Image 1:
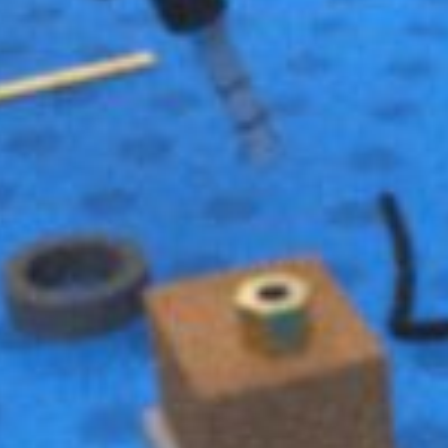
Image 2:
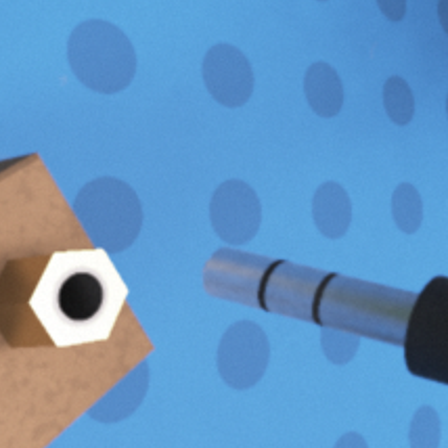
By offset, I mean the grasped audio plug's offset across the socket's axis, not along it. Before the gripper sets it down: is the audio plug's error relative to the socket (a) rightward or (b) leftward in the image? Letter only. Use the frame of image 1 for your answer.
a
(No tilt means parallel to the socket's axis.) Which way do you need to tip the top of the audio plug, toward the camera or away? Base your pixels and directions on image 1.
away
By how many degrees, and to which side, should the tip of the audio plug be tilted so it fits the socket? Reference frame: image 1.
19° to the left
